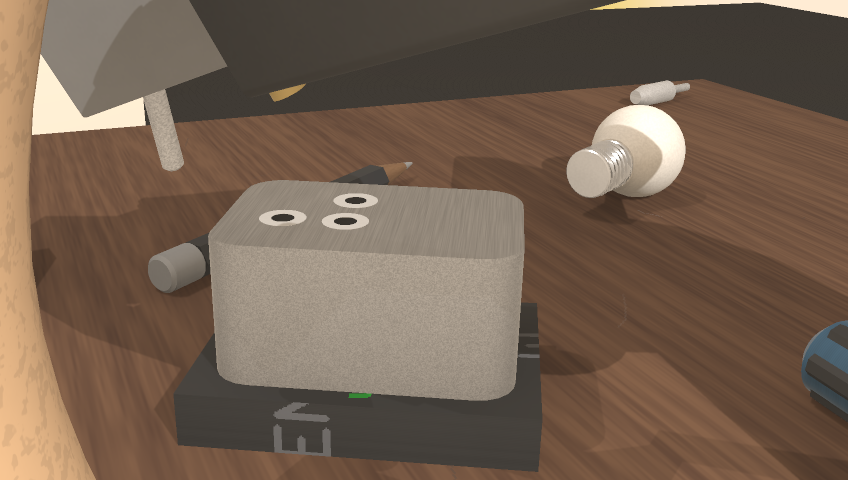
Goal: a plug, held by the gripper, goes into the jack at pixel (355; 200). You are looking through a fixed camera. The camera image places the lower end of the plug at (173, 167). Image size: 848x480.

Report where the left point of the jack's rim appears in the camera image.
(344, 200)
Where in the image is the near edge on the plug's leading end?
(173, 171)
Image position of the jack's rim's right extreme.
(366, 200)
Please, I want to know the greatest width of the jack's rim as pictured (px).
22
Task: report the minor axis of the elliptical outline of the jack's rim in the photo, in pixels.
7
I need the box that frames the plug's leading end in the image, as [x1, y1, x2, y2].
[166, 163, 181, 171]
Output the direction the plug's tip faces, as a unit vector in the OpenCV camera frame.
[0.07, 0.80, 0.59]
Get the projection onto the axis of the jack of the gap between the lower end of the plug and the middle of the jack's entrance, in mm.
14
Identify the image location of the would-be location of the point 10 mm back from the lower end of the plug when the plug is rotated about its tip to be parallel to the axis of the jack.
(169, 113)
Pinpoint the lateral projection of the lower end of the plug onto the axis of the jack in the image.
(355, 135)
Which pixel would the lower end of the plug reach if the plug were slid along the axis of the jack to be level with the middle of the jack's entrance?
(179, 240)
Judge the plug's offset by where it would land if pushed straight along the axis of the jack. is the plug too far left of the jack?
yes
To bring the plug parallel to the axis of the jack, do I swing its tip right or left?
Left
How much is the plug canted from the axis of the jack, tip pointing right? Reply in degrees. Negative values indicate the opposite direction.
+8
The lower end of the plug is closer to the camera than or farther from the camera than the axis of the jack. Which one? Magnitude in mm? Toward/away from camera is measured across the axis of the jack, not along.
20 mm closer
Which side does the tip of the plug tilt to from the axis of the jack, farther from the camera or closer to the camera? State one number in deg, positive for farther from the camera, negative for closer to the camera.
+14
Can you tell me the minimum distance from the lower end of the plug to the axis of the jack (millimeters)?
40
